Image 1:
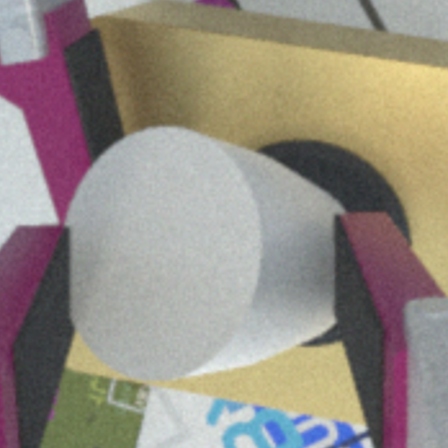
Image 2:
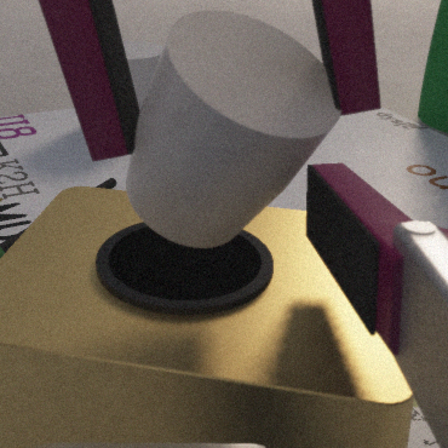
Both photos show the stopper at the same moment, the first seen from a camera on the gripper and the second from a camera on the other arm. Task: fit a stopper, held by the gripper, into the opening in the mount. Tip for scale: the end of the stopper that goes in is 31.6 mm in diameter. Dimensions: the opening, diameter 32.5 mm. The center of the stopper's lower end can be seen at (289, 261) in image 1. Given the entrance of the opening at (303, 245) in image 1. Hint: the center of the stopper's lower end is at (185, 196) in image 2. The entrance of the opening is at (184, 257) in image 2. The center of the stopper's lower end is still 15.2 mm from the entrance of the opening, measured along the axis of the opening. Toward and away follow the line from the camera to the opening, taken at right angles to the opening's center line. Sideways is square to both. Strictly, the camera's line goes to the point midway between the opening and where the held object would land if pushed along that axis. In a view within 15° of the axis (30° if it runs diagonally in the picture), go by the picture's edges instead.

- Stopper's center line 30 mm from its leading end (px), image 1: (176, 253)
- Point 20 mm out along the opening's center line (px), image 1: (284, 284)
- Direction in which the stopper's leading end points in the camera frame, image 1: [0.49, 0.16, 0.86]
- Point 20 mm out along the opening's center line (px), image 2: (186, 170)
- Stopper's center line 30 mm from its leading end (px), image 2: (245, 89)
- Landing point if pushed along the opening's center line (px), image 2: (184, 262)
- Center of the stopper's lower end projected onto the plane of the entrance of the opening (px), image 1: (303, 233)
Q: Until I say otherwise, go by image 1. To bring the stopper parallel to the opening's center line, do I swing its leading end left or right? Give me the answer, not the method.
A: Left
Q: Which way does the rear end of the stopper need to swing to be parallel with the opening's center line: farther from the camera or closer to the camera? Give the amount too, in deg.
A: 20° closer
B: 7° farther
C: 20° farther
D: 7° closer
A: B
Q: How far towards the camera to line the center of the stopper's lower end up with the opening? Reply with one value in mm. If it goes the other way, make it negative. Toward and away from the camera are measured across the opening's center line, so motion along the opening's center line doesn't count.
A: -1.9
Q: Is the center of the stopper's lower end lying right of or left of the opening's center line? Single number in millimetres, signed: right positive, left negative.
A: -1.0
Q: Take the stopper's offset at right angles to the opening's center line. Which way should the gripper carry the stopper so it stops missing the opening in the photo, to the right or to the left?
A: It should carry it to the right.
